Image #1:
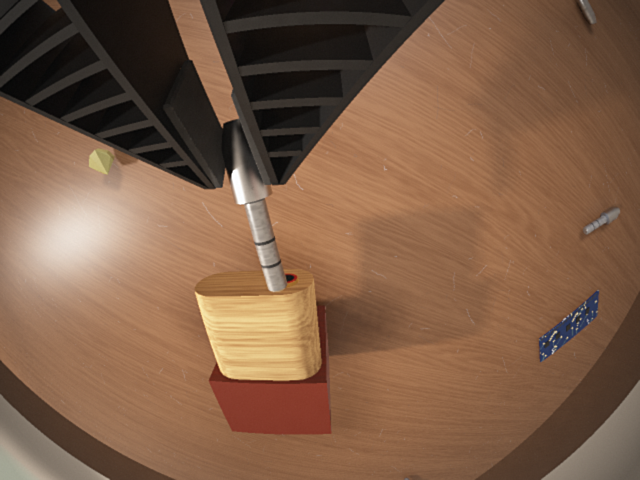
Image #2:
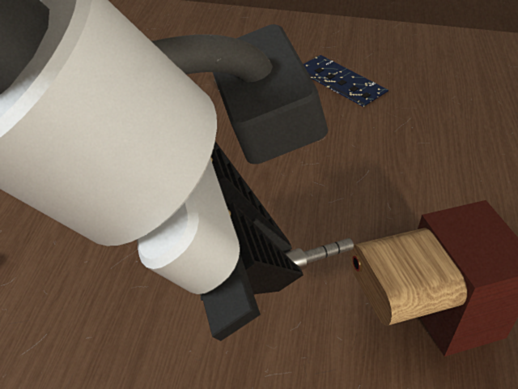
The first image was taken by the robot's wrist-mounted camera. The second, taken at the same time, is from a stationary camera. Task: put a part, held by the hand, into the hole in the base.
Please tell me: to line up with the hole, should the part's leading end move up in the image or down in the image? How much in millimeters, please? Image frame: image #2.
11.0 mm down
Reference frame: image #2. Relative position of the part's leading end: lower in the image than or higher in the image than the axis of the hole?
higher
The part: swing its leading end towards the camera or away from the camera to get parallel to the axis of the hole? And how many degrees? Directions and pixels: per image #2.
7° towards
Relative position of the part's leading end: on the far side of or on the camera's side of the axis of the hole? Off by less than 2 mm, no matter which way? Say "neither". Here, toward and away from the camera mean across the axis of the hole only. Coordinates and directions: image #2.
camera's side
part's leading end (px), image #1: (278, 288)
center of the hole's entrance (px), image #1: (285, 278)
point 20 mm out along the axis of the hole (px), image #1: (279, 228)
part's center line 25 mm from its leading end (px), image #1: (257, 214)
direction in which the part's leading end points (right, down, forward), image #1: [0.18, 0.92, 0.36]
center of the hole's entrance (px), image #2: (356, 263)
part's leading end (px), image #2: (351, 243)
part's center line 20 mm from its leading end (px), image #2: (318, 253)
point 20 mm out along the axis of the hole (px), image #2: (322, 271)
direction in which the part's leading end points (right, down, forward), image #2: [0.91, -0.23, 0.35]
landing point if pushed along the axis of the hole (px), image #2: (360, 241)
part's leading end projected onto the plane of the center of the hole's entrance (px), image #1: (280, 302)
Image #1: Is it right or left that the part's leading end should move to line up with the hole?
right
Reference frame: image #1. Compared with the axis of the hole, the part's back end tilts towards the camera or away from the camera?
towards
